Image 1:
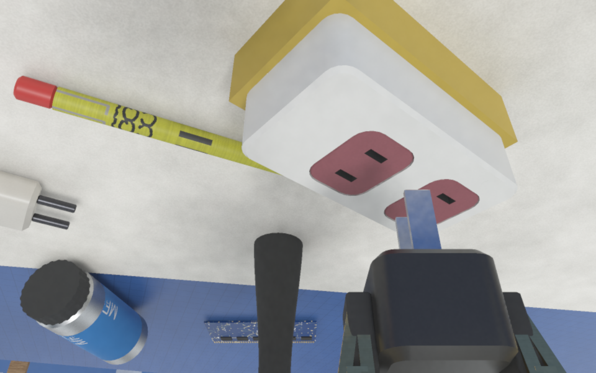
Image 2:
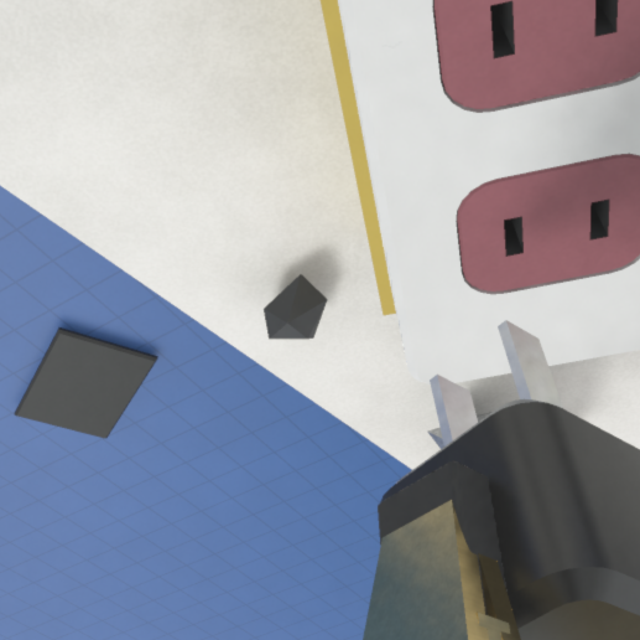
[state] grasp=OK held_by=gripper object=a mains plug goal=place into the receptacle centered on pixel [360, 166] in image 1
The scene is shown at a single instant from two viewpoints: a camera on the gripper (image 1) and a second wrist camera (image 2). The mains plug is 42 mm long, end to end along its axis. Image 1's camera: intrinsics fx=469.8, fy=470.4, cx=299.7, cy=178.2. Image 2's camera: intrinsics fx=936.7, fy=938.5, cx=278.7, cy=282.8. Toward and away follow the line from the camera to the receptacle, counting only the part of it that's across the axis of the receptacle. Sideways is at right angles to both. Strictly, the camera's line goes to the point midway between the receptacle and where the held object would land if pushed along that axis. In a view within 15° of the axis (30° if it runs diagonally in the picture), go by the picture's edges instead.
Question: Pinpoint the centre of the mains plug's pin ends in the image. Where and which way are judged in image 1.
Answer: (411, 204)

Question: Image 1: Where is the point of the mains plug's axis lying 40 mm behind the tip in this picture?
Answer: (438, 365)

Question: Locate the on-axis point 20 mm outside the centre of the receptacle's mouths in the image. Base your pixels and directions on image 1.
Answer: (366, 222)

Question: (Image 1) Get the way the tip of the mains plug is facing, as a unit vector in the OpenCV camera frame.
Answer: [0.00, -0.80, 0.59]

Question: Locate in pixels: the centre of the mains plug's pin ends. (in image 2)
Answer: (482, 357)

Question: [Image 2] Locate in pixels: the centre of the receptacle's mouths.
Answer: (556, 228)

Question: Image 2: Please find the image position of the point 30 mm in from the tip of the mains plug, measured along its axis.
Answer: (540, 560)

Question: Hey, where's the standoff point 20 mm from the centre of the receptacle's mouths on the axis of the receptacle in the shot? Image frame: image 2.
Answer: (597, 325)

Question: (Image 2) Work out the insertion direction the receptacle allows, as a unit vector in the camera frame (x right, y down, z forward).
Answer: [-0.06, -0.69, 0.72]

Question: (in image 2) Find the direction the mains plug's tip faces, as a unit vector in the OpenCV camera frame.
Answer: [-0.06, -0.69, 0.72]

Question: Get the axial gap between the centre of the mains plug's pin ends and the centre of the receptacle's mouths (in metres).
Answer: 0.0219 m

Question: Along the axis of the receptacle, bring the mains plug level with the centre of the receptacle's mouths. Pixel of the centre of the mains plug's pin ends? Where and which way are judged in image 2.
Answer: (451, 248)

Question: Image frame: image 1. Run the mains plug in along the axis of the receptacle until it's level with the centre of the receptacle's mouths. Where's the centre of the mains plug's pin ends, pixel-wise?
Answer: (400, 140)

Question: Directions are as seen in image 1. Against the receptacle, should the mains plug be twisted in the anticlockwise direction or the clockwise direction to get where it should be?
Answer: clockwise

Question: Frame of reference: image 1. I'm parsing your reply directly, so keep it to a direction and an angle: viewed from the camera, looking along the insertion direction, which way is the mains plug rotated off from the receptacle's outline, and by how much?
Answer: counterclockwise 40.4°

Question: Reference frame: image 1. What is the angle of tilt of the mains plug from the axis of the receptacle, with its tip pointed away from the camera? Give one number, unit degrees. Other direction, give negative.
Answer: 0.0

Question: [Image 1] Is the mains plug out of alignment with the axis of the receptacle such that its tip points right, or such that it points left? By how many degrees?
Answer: 0.0 deg

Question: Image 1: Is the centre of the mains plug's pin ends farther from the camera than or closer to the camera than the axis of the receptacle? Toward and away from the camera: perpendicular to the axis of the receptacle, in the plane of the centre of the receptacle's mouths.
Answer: closer

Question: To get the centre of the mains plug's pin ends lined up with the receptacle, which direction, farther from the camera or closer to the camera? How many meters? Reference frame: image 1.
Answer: farther, 0.0094 m
